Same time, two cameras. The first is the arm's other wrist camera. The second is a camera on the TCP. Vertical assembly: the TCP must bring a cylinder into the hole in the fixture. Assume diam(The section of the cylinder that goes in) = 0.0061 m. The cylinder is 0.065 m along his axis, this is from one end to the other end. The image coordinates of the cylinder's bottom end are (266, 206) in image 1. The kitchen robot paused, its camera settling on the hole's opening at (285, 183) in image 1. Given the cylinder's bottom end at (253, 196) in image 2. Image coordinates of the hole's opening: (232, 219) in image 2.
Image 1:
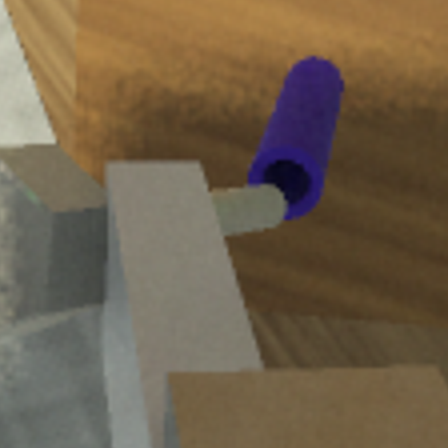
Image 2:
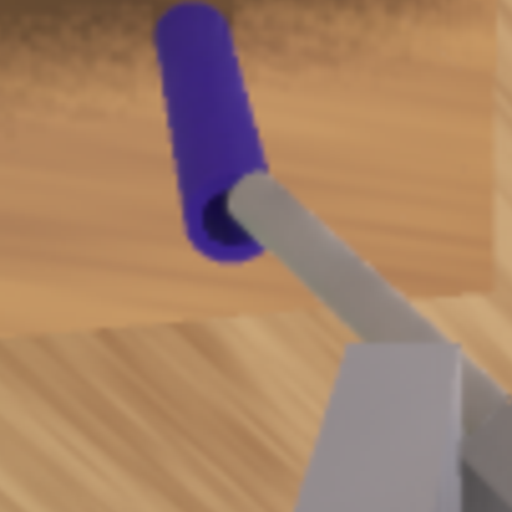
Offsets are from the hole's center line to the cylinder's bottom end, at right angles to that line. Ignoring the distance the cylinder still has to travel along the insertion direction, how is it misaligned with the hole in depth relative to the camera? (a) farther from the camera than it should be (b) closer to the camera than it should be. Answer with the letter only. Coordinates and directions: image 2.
b
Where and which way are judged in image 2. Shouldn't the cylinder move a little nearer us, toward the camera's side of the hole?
No
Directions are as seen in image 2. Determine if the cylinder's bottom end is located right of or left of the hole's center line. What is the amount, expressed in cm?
right, 0.3 cm
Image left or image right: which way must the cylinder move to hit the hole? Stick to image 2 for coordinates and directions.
Image left
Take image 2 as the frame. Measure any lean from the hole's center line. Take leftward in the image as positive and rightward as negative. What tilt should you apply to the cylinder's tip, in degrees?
-21°
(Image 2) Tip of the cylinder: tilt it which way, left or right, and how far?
21° to the right
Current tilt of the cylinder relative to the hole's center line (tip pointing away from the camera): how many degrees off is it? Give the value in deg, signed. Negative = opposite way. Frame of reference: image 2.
-14
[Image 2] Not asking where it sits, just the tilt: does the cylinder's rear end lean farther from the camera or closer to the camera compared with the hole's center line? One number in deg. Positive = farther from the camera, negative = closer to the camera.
14
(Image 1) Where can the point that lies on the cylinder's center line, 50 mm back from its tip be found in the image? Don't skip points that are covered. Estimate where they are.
(58, 236)
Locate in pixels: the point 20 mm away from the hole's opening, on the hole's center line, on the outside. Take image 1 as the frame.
(272, 225)
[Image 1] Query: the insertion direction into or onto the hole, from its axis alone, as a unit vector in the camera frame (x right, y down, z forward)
[0.25, -0.19, 0.95]
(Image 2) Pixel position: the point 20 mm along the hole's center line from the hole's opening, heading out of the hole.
(249, 297)
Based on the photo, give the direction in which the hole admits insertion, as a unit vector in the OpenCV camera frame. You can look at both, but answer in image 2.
[-0.25, -0.39, 0.89]
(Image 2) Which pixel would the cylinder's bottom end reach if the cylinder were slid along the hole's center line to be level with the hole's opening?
(252, 191)
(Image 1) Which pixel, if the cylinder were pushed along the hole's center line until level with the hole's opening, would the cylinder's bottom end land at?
(267, 203)
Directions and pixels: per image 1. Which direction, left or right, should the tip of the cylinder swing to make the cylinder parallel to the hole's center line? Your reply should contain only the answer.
left
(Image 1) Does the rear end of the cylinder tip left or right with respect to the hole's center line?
left
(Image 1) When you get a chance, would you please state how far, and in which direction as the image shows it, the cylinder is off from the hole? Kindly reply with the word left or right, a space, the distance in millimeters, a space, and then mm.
left 1 mm
